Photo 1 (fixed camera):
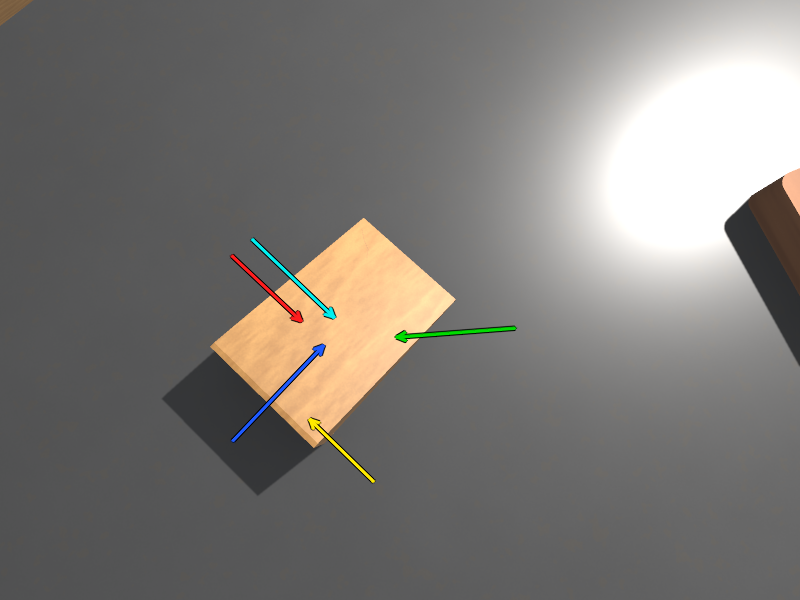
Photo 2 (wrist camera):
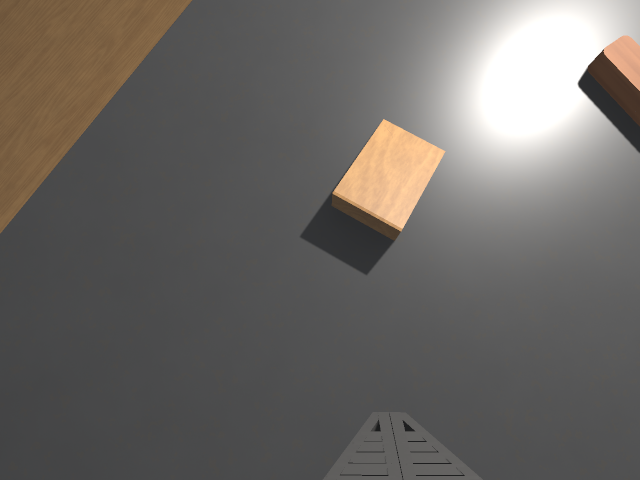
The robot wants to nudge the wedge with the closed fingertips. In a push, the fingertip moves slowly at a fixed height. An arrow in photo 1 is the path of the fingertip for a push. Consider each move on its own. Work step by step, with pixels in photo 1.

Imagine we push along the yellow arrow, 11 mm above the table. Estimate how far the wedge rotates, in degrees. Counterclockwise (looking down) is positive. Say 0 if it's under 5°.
Center of mass: [324, 343]
Path: [373, 481] to [310, 419]
Looking along the push, its line passes 24 mm left of the center of mass.
Pushing on the left turns it clockwise.
Answer: -14

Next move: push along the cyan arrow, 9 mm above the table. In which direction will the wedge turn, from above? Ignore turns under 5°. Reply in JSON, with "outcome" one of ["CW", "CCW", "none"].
Center of mass: [324, 343]
Path: [252, 239] to [333, 317]
Looking along the push, its line passes 10 mm left of the center of mass.
Pushing on the left turns it clockwise.
Answer: {"outcome": "CW"}
